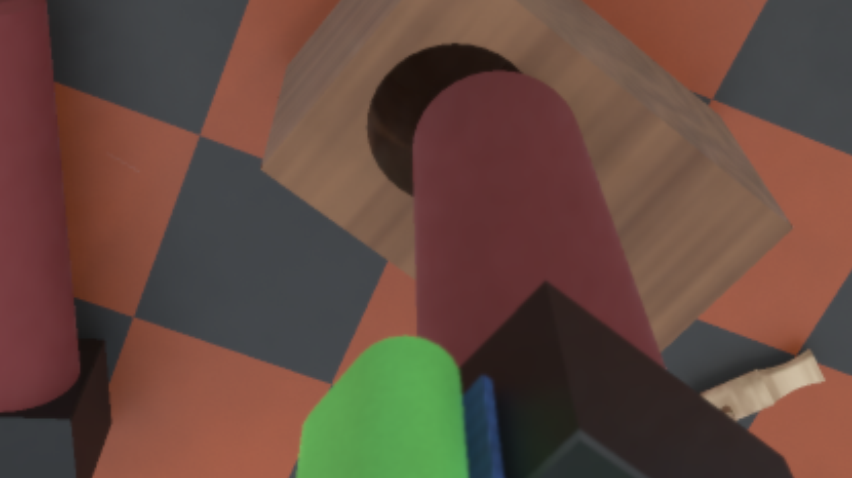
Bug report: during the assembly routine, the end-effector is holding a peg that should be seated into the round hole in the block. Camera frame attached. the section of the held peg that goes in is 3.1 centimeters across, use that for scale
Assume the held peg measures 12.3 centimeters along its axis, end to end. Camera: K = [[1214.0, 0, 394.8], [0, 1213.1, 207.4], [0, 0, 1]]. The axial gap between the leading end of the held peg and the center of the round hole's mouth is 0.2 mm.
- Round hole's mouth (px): (454, 127)
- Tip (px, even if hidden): (496, 146)
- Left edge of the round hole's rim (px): (368, 140)
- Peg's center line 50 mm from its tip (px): (520, 277)
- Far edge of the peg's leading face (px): (505, 211)
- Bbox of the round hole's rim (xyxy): [367, 43, 540, 205]
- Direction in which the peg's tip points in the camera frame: [0.00, -0.43, 0.90]
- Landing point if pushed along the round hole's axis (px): (496, 146)

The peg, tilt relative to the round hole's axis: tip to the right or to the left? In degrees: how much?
0°

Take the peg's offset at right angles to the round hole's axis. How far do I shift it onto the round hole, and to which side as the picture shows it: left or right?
7.1 mm to the left

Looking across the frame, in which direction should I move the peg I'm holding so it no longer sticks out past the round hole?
To the left.

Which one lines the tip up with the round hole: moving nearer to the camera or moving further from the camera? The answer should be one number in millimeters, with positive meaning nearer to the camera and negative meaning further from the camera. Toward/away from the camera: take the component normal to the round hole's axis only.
5.1

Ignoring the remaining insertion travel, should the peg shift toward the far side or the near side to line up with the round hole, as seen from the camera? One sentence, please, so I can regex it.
It should shift toward the near side.
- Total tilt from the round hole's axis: 0°
